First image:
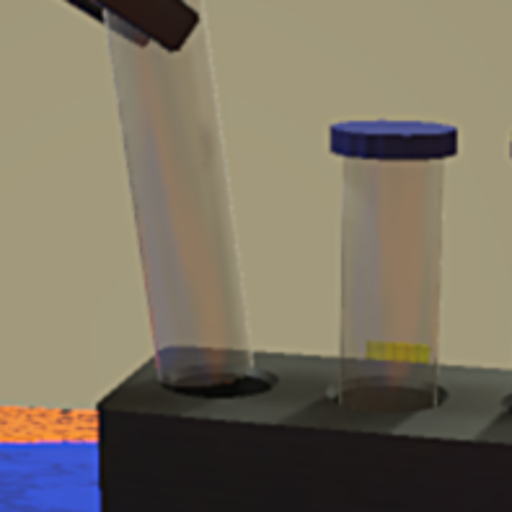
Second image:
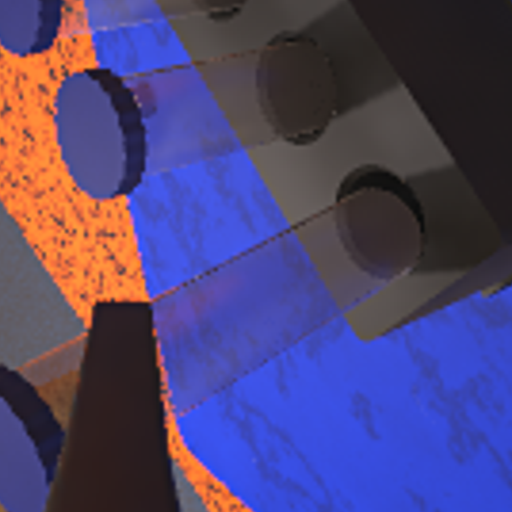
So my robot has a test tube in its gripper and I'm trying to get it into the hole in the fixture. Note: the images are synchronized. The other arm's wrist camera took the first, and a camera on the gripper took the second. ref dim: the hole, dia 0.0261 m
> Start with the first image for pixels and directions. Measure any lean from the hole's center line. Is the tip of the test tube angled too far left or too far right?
Too far right

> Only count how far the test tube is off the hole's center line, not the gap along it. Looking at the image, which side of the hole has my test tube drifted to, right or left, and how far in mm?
Left, 3.3 mm

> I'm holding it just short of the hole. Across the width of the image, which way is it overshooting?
To the left.
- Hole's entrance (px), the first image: (219, 380)
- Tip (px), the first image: (206, 375)
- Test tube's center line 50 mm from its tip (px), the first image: (178, 179)
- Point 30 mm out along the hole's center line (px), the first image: (219, 263)
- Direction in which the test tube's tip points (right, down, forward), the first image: [0.14, 0.96, 0.25]
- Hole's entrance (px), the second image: (378, 222)
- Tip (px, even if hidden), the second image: (383, 232)
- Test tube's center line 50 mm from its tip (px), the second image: (249, 308)
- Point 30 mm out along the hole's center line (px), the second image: (292, 253)
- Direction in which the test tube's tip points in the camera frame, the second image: [0.73, -0.38, 0.57]
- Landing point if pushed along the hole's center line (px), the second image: (387, 230)
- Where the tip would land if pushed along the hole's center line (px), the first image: (206, 380)
